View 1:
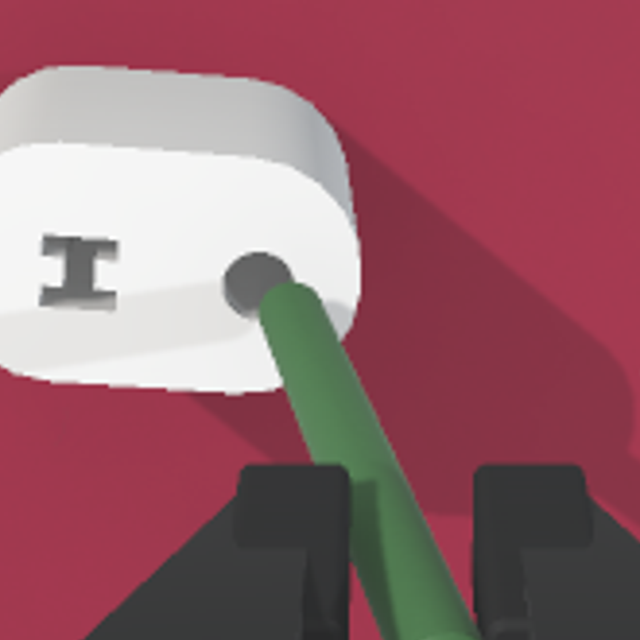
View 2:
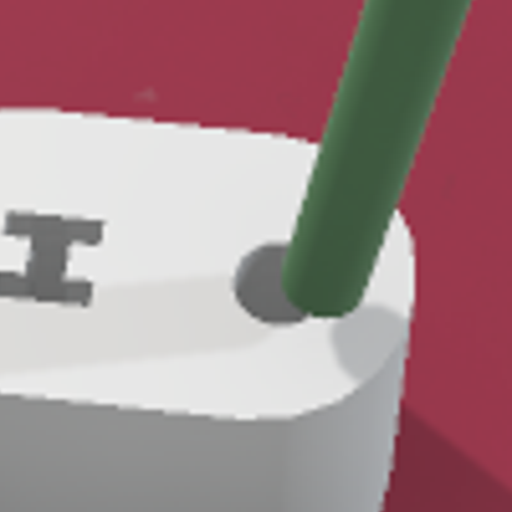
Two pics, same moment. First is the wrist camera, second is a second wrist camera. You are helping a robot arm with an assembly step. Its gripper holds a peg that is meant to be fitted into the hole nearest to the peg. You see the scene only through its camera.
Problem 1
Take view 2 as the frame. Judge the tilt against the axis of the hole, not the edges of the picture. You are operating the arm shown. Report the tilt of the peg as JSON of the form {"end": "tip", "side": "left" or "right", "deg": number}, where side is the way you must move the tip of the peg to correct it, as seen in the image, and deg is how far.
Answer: {"end": "tip", "side": "right", "deg": 7}
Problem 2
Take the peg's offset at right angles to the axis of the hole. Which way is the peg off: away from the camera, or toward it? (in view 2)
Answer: toward
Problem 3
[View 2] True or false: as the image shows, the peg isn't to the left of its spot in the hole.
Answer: True
